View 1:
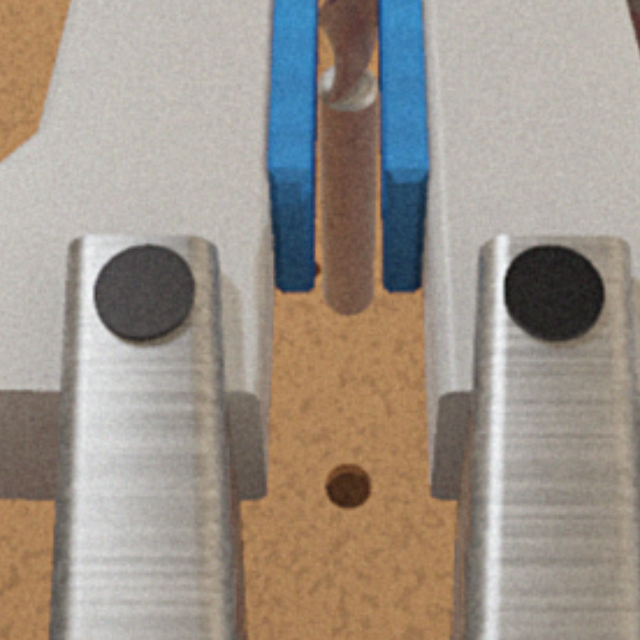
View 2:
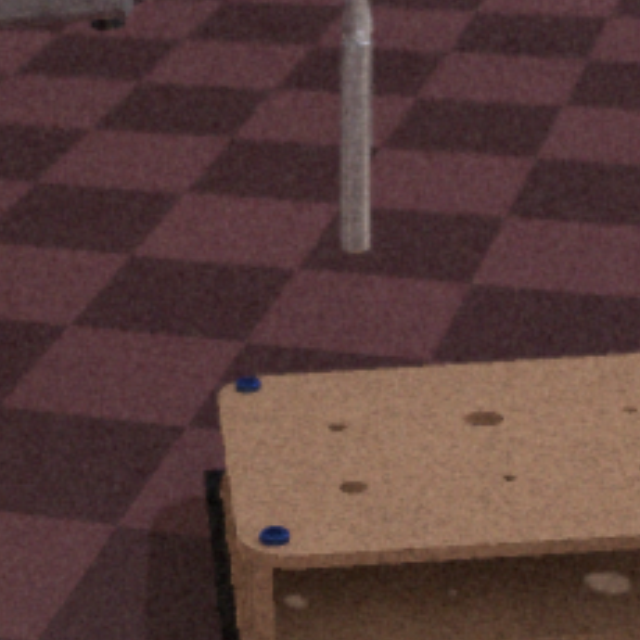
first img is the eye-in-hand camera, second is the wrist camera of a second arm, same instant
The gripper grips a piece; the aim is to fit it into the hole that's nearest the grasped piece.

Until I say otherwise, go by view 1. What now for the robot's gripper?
It's lined up and straight, so slide it straight in.
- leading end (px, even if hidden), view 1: (348, 295)
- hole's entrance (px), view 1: (348, 486)
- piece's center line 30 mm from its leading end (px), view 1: (348, 77)
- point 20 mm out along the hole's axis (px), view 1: (348, 394)
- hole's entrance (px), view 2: (353, 487)
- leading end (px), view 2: (355, 249)
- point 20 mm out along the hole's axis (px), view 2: (354, 365)
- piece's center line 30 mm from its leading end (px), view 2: (356, 34)
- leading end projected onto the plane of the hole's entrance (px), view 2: (354, 487)
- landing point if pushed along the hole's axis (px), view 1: (347, 485)
